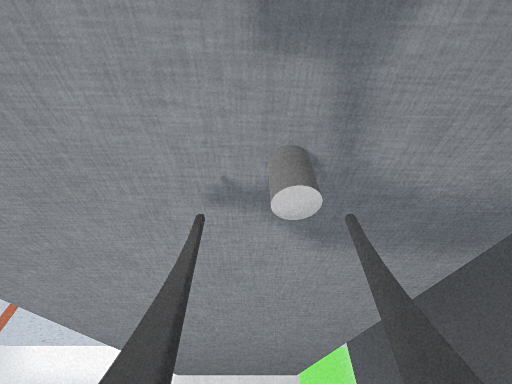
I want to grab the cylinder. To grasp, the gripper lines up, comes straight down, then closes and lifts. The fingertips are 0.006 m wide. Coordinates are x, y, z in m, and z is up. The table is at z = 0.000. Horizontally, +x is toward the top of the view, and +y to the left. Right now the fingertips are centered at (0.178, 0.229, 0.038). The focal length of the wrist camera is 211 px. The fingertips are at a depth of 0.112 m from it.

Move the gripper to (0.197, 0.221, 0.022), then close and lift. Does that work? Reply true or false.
false

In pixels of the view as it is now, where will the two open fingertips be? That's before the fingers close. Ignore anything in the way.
(219, 169) and (363, 169)
